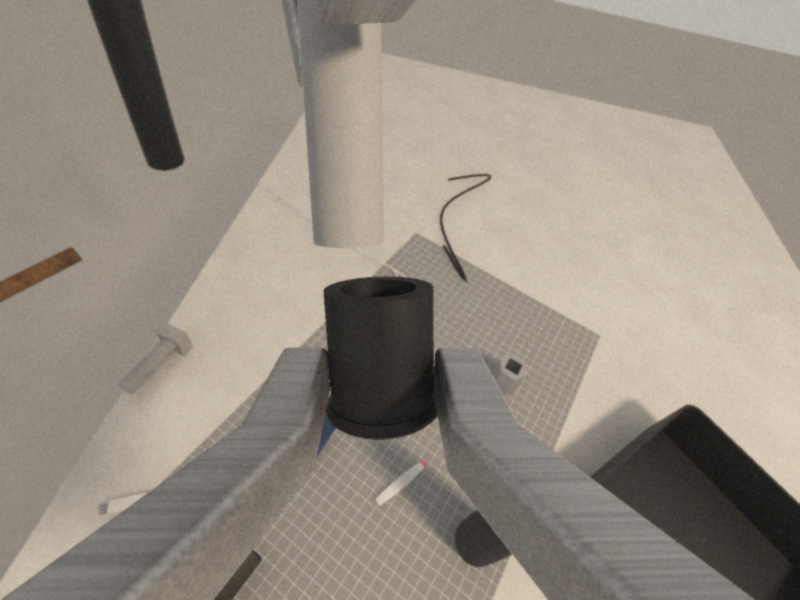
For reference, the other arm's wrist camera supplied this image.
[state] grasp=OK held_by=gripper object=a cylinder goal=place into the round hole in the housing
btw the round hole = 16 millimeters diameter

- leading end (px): (349, 241)
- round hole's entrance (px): (378, 287)
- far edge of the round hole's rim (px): (377, 279)
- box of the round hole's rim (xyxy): [340, 279, 416, 297]
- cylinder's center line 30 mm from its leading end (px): (342, 73)
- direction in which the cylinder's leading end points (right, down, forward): [0.00, 0.95, 0.31]
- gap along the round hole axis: 10.1 mm
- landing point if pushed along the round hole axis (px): (351, 290)
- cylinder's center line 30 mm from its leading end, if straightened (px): (339, 75)
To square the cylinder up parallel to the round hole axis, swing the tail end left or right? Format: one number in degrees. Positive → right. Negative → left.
-1
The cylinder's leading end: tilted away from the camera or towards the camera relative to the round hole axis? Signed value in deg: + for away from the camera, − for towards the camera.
3
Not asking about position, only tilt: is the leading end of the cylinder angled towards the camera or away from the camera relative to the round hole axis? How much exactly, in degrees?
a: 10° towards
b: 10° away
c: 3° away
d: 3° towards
c
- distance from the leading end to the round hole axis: 5.7 mm
